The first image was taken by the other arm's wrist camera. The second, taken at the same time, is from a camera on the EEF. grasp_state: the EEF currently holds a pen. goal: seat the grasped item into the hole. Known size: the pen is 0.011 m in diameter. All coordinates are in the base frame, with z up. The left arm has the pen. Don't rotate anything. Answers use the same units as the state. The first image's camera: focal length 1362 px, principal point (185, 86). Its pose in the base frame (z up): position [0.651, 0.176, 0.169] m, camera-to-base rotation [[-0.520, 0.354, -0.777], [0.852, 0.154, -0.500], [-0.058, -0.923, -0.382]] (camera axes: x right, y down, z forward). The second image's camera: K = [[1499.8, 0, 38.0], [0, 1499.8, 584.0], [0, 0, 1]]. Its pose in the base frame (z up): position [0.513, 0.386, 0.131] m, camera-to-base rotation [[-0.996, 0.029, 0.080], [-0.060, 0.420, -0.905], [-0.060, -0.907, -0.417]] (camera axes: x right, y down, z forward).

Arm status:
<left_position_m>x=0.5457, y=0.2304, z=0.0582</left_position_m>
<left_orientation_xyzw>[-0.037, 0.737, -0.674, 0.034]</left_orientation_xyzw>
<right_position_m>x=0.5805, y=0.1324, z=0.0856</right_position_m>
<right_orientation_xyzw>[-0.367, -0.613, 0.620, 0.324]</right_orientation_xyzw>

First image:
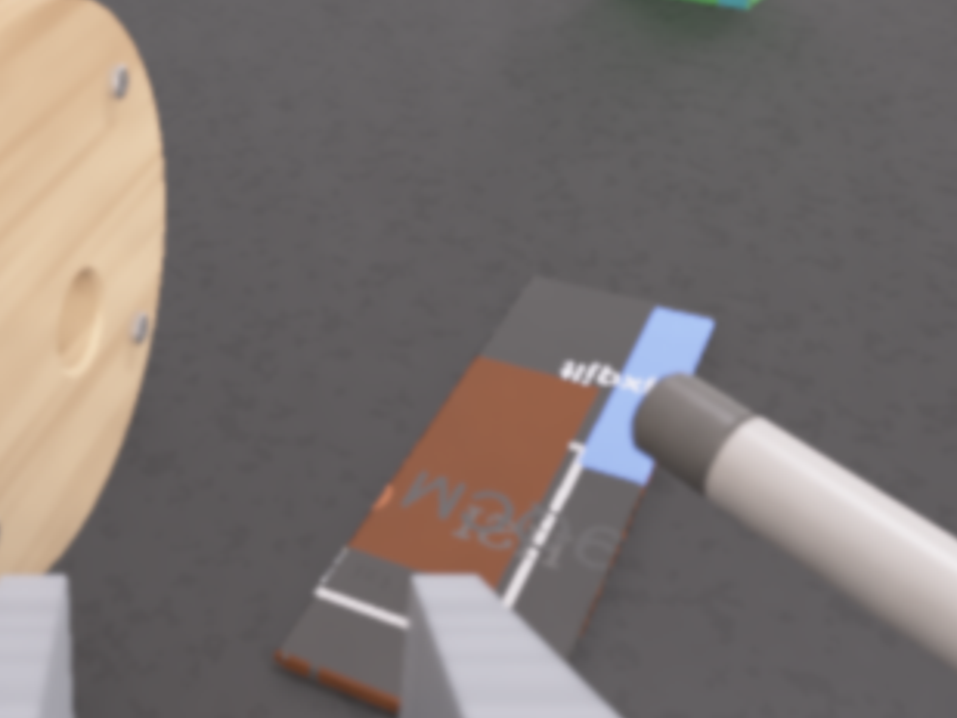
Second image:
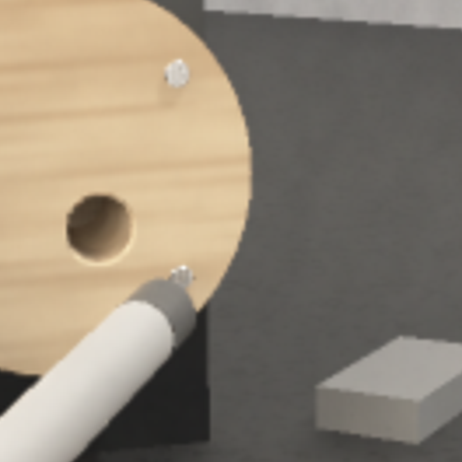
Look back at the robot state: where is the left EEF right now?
x=0.5457, y=0.2304, z=0.0582
